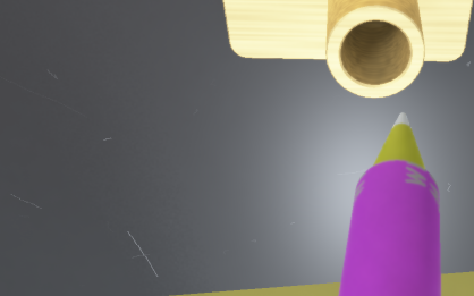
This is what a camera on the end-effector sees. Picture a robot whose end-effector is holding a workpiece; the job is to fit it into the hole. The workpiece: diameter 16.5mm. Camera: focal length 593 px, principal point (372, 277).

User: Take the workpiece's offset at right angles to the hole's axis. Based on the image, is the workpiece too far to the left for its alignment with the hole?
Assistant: No

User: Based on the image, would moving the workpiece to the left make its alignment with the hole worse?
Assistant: No

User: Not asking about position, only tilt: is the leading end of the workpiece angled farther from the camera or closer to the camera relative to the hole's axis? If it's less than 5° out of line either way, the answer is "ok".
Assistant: farther

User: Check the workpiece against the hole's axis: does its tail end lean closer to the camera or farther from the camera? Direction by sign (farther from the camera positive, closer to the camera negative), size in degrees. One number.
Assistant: -8

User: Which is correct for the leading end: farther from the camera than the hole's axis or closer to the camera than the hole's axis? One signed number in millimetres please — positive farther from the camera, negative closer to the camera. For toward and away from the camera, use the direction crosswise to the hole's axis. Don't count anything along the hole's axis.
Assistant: +3.0
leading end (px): (402, 115)
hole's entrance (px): (375, 55)
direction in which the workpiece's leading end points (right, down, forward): [0.07, -0.68, 0.73]
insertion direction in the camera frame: [-0.03, -0.77, 0.64]
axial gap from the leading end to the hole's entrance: 22.5 mm
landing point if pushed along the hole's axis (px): (397, 63)
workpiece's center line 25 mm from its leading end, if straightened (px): (409, 187)
